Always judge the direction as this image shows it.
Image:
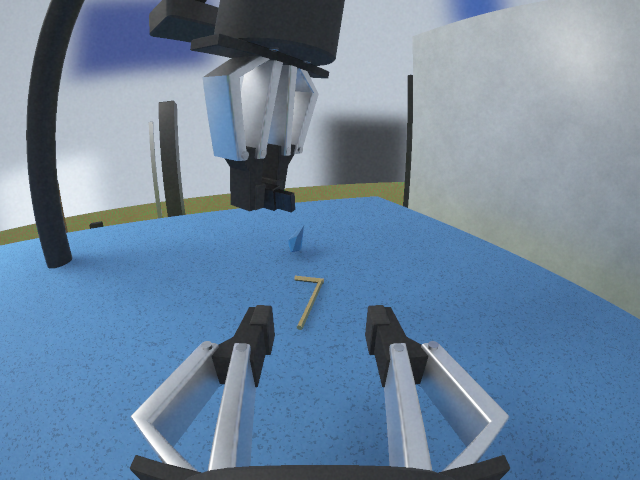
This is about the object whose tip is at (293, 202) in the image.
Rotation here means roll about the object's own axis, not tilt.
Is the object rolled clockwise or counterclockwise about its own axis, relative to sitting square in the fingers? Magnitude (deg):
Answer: counterclockwise, 13°

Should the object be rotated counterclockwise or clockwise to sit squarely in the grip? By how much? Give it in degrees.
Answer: clockwise, 13°
